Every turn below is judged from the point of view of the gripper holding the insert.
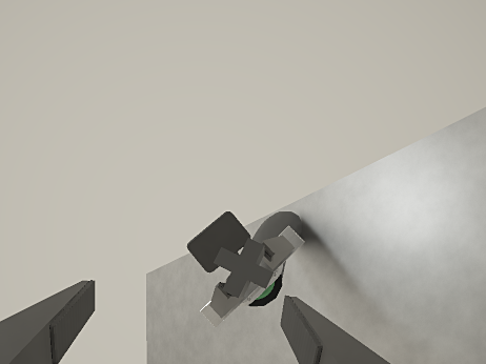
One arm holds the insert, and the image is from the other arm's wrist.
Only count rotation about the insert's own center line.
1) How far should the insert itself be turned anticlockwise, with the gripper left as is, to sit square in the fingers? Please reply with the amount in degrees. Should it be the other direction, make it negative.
20
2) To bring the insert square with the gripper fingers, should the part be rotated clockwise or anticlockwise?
anticlockwise
